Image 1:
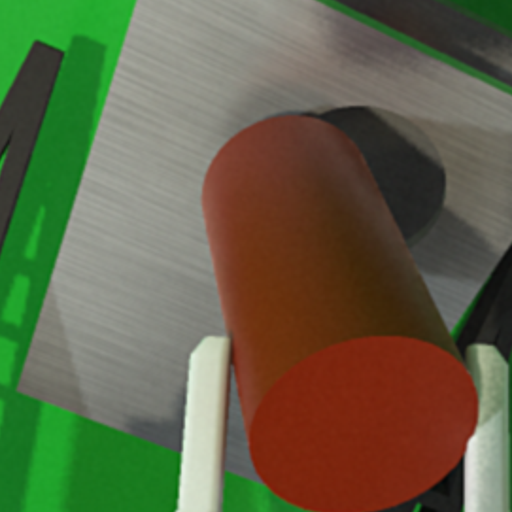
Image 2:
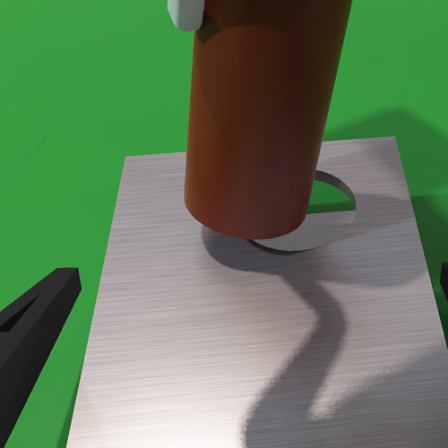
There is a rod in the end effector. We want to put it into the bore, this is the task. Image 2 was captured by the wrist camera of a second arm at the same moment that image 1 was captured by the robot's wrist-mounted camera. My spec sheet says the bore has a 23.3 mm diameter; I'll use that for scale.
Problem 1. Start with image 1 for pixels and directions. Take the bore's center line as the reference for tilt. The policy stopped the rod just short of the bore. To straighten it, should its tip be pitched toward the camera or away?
Its tip should be pitched toward the camera.
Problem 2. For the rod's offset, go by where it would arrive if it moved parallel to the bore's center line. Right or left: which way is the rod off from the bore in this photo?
It's off to the left.
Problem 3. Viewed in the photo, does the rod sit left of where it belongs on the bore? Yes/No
Yes
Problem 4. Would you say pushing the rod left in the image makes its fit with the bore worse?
Yes
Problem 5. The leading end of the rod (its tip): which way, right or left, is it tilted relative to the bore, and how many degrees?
Left, 16°
